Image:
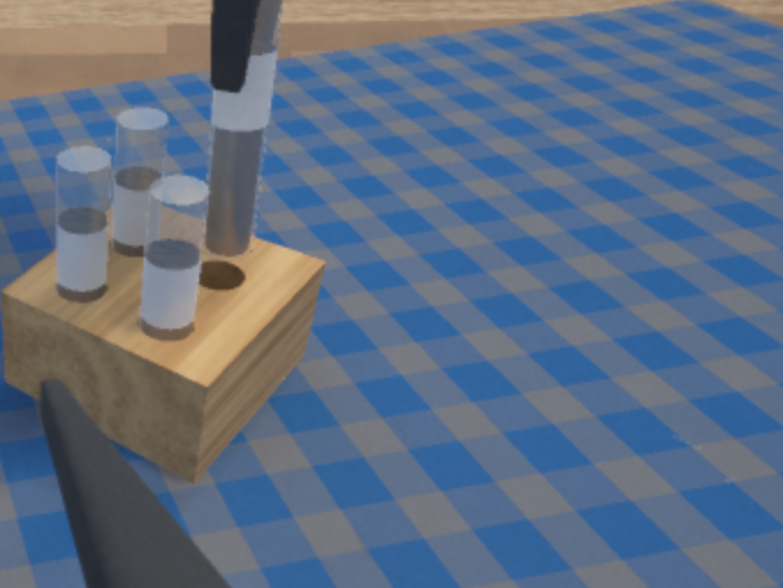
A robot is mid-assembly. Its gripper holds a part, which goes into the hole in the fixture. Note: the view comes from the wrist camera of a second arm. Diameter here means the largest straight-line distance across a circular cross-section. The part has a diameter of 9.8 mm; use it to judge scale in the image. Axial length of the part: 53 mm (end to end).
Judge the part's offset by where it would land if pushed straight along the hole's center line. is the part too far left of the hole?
no

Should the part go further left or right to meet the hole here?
left

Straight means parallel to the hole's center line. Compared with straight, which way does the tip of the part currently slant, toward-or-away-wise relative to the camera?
Toward the camera

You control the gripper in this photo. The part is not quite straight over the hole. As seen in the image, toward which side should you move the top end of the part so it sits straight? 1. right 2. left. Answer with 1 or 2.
1
